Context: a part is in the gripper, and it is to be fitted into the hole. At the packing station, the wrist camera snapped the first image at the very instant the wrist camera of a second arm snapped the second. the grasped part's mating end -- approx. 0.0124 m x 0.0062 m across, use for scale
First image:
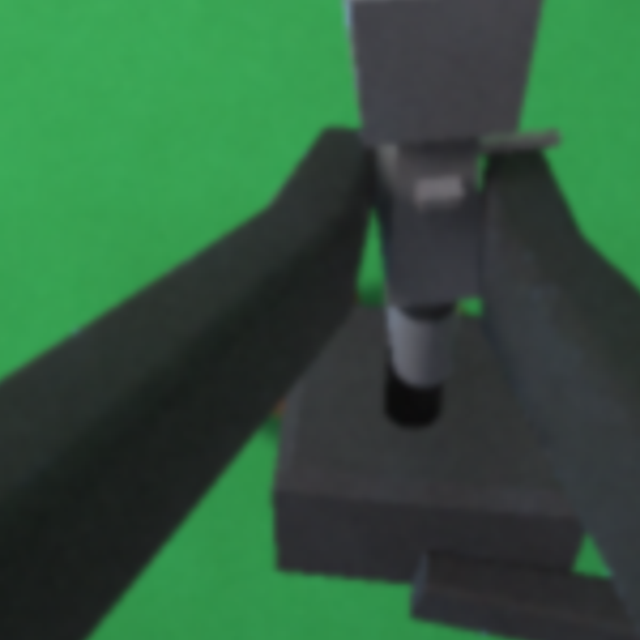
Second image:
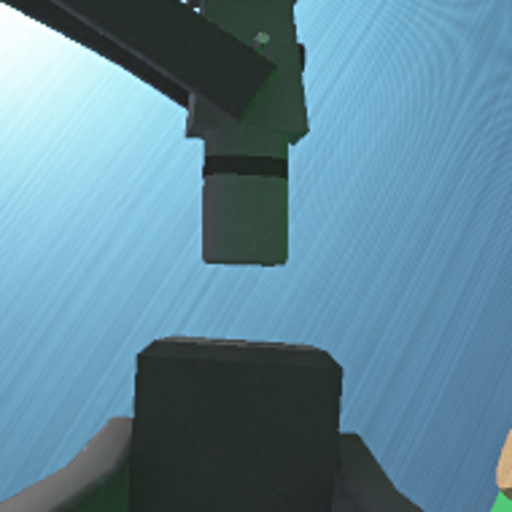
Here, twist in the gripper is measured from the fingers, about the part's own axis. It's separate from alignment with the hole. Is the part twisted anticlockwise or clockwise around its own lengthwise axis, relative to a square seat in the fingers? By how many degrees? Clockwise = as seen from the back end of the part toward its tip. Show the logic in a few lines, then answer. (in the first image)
Across its tip, its midline runs from (391, 339) to (449, 333)
Square in the fingers, that would run from (391, 334) to (449, 338)
So it's rolled about 12° anticlockwise
Final answer: 12° anticlockwise
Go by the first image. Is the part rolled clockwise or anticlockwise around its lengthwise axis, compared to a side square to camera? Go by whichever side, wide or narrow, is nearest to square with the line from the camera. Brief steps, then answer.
Across its tip, its midline runs from (391, 339) to (449, 333)
Square to the camera, that would run from (391, 335) to (449, 337)
So it's rolled about 9° anticlockwise
Final answer: anticlockwise
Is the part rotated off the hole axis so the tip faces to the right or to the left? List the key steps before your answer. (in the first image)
Tip at (420, 336)
30 mm back along its center line: (425, 149)
If it were straight, that would be at (440, 137)
The difference has a component of 13.6 px to the left
At about 11.72 px/mm, that's 13.6 / 11.72 = 1.2 mm
Its back end leans asin(1.2 / 30) = 2° that way, so its tip points to the right
Final answer: right
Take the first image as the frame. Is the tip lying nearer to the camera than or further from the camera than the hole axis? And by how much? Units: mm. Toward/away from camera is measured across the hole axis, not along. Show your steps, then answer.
The first image: tip at (420, 336), hole at (415, 380)
The second image: tip at (244, 263), hole at (253, 342)
Let g be the gap along the axis, d the offset away from the first image's camera, and s the offset to the right in the first image
s ≈ 0.1 mm
In the first image it looks 4.5 mm out along the axis: 0.54 g + 0.84 d = 4.5
In the second image it looks 11.2 mm out along the axis: 1.0 g - 0.03 s = 11.2
Solving: g = 11.2 mm, d = -1.8 mm
Final answer: 1.8 mm nearer
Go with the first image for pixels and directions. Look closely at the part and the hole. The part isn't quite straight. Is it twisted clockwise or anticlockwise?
anticlockwise
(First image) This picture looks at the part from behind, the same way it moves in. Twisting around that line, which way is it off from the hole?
Counterclockwise.
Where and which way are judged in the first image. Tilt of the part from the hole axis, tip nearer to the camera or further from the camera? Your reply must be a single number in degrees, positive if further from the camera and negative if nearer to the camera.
+3
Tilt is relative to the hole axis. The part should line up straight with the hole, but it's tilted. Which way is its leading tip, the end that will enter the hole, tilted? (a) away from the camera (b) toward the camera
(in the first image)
a
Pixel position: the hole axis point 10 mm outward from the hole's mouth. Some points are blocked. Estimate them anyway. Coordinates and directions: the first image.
(420, 327)
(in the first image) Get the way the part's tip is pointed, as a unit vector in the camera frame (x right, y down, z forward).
[0.03, 0.67, 0.74]
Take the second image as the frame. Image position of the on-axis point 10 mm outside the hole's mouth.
(257, 272)
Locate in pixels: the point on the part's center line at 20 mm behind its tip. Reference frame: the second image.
(245, 127)
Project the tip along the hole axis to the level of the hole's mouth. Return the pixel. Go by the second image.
(239, 341)
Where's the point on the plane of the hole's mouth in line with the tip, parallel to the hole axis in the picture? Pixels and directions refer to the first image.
(414, 394)
